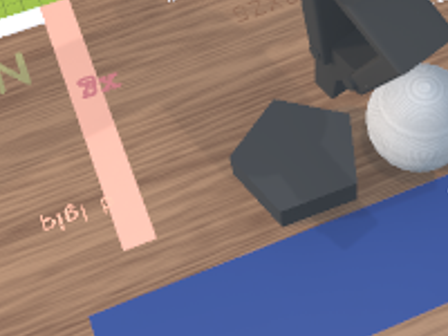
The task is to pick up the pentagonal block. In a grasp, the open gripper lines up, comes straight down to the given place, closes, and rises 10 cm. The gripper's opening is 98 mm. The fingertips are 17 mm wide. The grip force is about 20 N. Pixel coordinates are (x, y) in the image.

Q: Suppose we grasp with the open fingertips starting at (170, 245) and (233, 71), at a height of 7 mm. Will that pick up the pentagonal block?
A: No.
